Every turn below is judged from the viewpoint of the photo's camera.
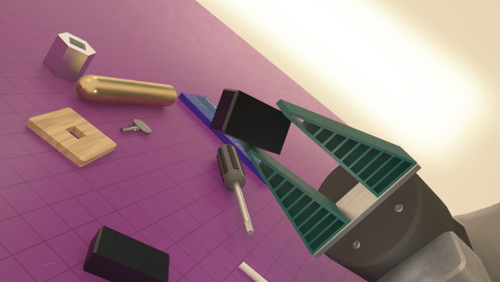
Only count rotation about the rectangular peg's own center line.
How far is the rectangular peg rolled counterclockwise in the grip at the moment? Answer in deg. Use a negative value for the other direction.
28

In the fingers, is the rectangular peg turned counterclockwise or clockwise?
Counterclockwise
